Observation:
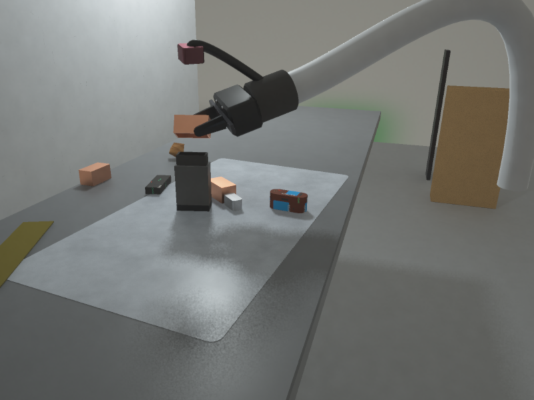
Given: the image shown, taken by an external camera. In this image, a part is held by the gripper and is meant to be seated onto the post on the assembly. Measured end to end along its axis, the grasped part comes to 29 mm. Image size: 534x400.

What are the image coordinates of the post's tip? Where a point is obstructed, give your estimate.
(192, 153)
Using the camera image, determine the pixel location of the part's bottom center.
(192, 135)
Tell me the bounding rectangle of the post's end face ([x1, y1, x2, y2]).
[175, 151, 207, 155]
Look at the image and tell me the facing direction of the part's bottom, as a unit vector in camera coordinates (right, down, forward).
[-0.02, 0.99, -0.15]
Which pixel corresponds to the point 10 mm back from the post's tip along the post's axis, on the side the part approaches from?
(191, 147)
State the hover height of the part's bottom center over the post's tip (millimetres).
27.7 mm
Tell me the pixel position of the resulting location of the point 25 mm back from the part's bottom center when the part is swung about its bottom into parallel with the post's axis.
(191, 119)
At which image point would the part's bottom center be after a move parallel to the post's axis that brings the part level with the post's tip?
(193, 152)
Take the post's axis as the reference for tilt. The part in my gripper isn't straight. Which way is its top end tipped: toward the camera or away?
Away from the camera.
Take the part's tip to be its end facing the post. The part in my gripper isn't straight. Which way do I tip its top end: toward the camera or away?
Toward the camera.
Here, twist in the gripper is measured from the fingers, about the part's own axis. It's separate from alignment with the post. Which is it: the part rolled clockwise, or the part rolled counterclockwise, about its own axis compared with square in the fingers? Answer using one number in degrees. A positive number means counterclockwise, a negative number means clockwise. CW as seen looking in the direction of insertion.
-28
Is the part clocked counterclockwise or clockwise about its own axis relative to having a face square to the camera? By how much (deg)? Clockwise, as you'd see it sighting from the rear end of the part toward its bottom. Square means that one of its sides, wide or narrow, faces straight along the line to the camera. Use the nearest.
clockwise, 12°
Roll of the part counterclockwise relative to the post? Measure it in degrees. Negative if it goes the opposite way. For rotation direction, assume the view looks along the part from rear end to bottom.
-1
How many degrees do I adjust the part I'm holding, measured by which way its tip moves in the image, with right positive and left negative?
5°
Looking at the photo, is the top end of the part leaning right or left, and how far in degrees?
Right, 5°
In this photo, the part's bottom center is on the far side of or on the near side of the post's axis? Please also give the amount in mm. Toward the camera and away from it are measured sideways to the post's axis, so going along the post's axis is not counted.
Hard to tell from this view: probably between 14.0 mm to the near side and 11.0 mm to the far side. A closer look or another angle would help.
